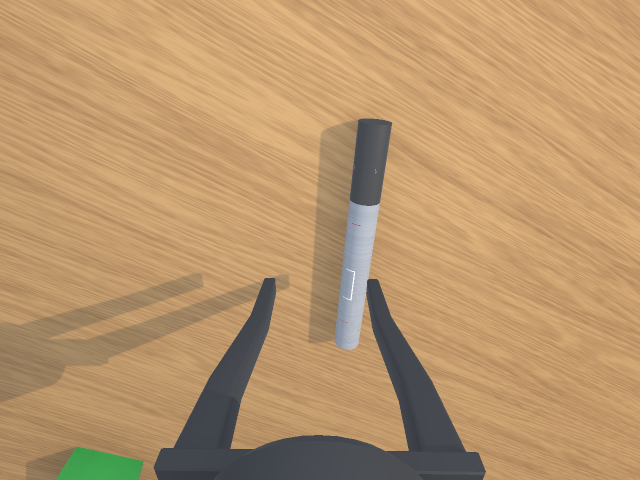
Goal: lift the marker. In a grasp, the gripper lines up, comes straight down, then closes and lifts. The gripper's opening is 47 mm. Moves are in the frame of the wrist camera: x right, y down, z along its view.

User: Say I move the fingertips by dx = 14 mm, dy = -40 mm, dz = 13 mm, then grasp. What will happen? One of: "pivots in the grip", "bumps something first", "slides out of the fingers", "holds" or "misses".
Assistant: holds
